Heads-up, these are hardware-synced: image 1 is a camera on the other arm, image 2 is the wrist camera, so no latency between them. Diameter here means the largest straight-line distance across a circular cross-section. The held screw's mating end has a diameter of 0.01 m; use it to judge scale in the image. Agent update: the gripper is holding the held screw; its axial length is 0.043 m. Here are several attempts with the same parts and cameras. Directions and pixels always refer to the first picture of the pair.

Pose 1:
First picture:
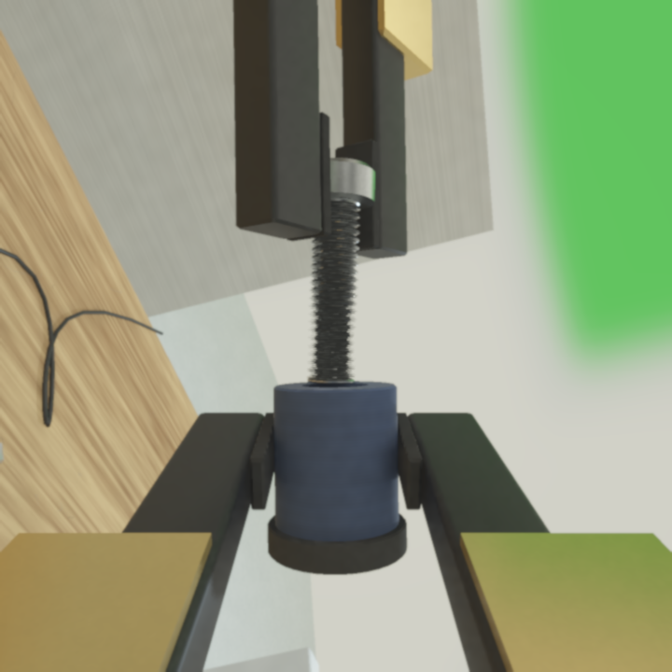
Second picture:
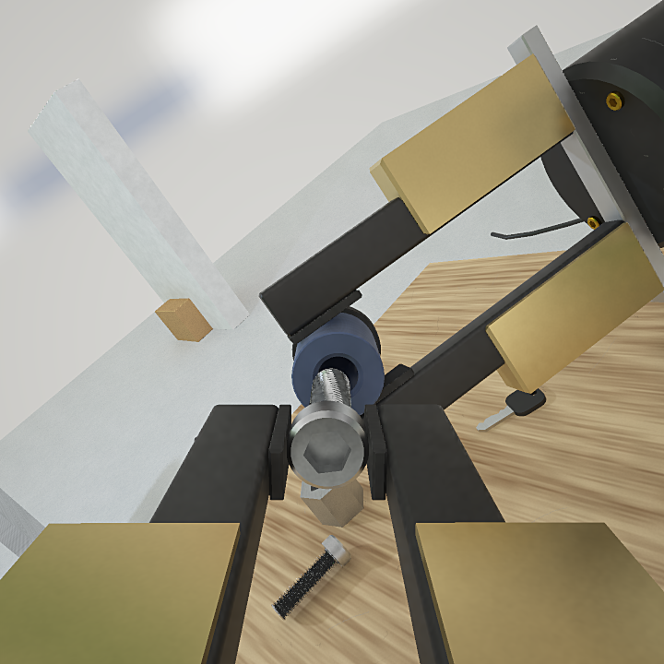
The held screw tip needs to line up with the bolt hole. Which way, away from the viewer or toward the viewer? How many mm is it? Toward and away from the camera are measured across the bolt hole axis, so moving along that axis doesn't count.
3 mm toward

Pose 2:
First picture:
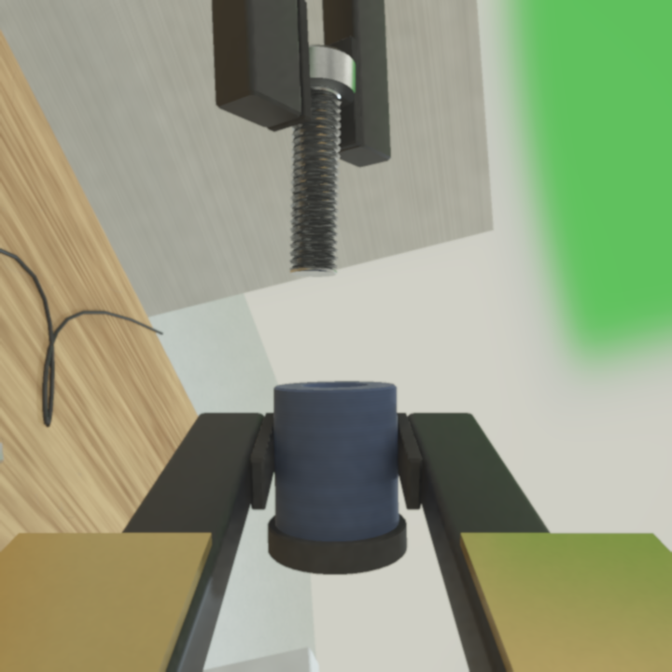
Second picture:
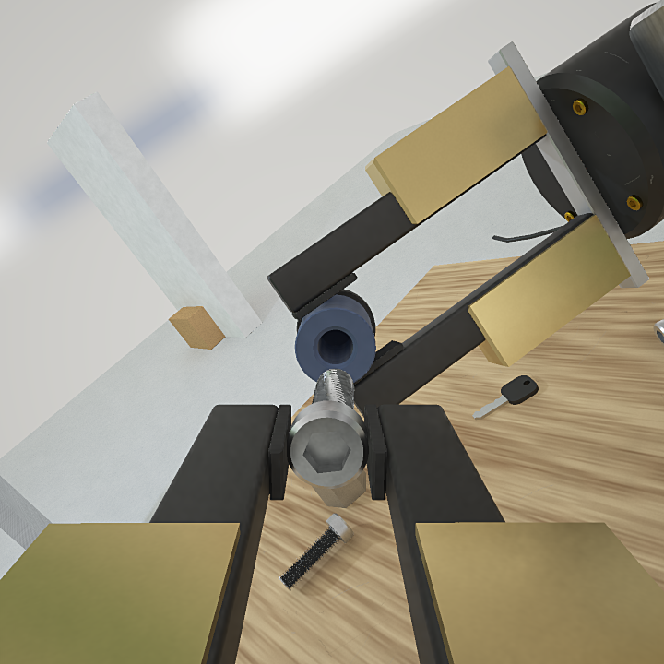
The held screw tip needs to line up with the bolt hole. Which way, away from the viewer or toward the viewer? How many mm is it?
3 mm toward

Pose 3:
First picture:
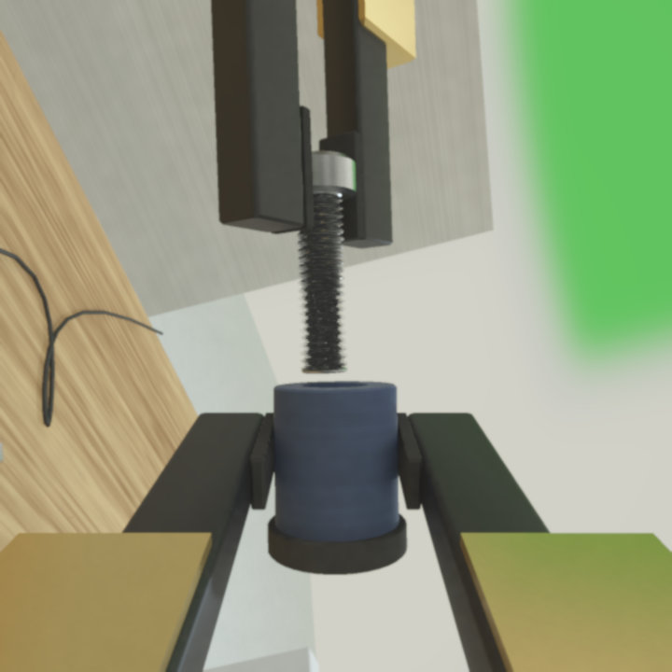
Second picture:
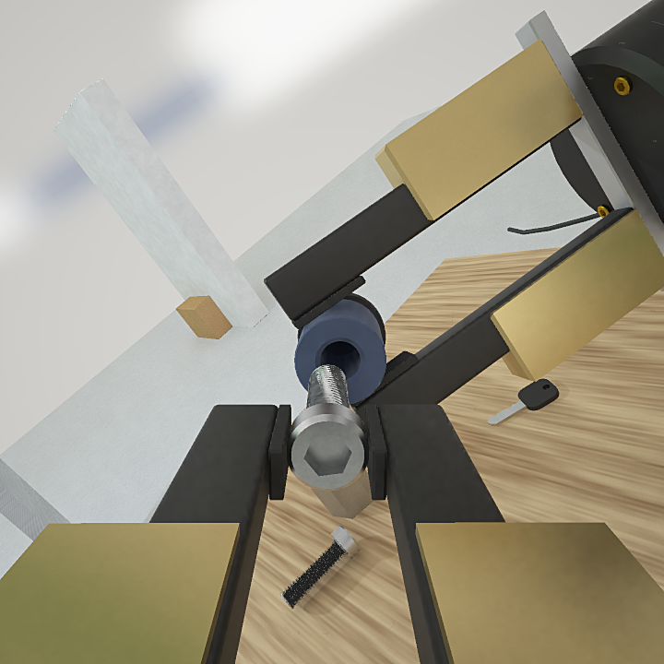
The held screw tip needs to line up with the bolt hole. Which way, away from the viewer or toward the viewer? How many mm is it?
5 mm toward

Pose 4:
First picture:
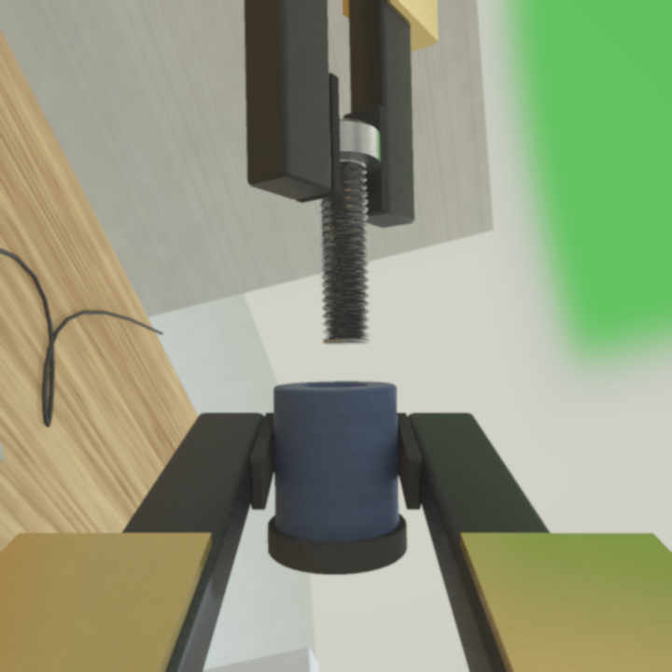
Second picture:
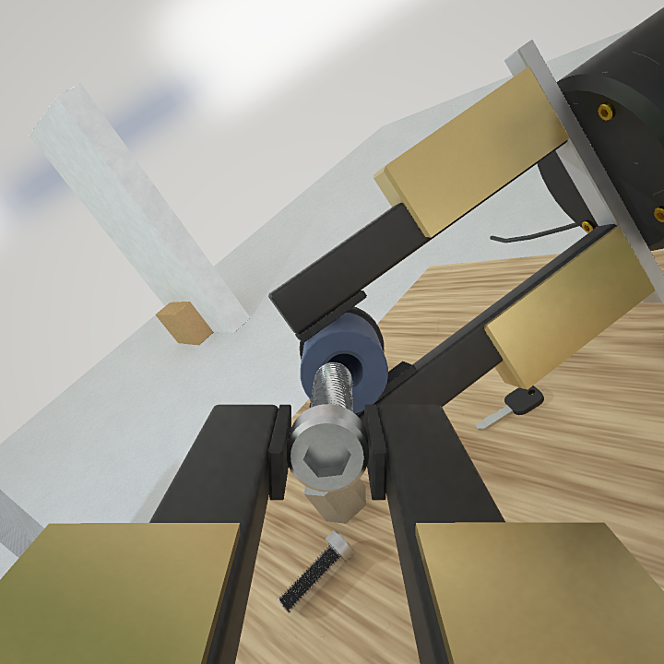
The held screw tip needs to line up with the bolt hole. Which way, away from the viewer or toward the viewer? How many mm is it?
2 mm toward

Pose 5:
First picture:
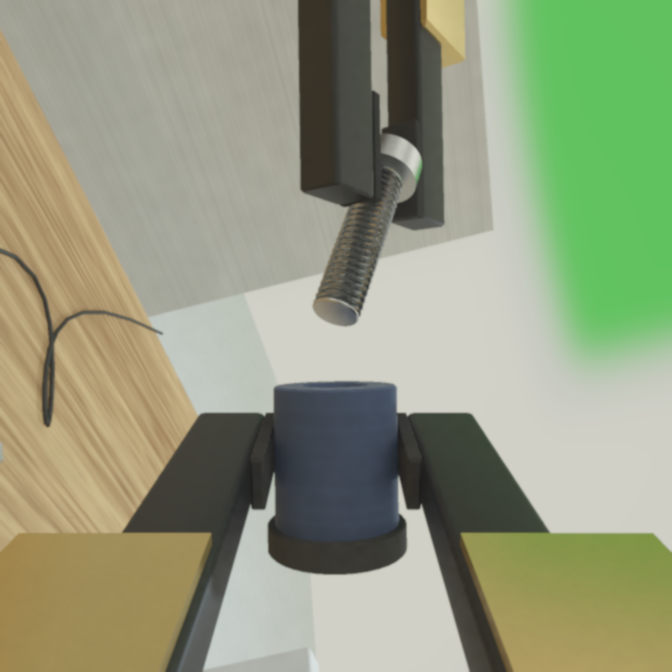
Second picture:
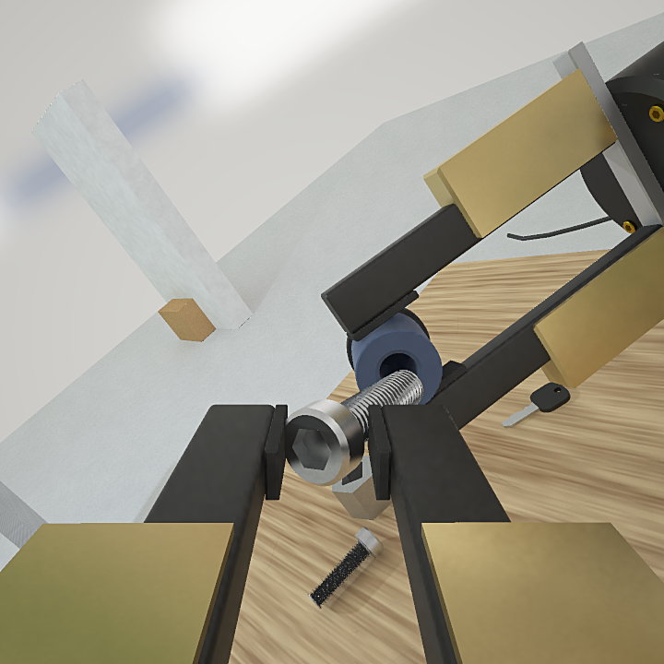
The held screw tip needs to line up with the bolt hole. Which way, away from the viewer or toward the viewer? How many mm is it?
0 mm

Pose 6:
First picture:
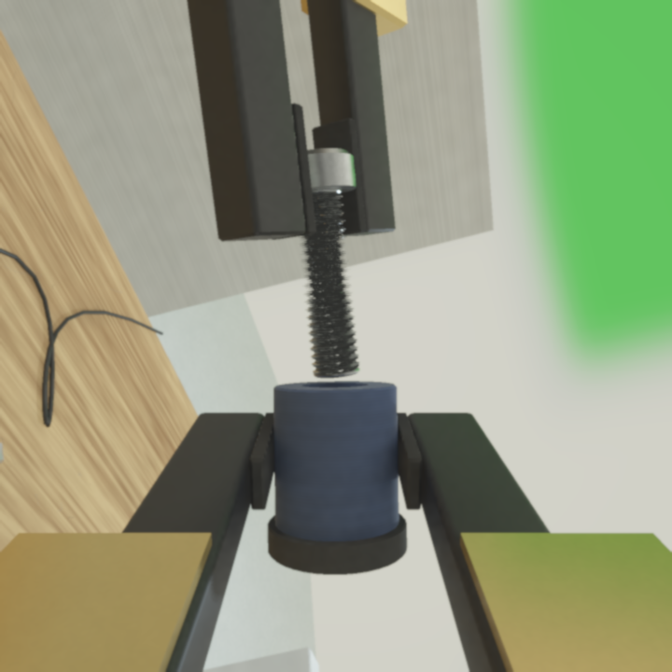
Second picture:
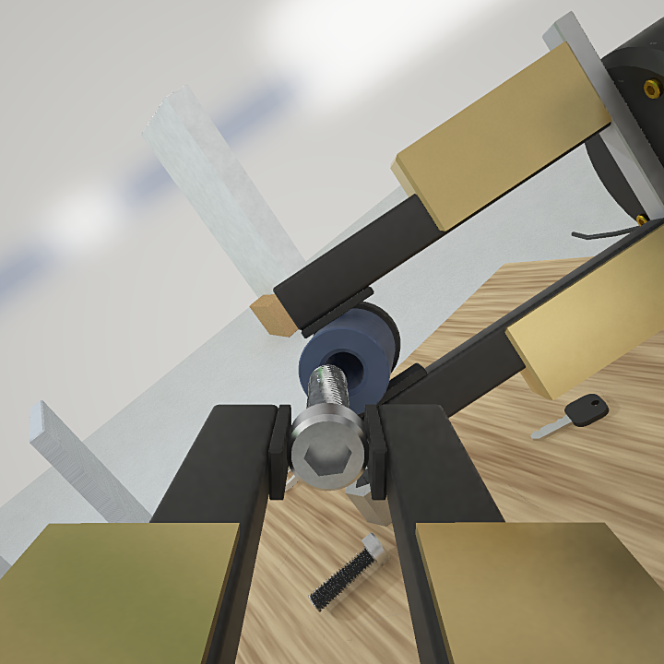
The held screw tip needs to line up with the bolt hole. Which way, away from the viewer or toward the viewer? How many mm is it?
4 mm toward
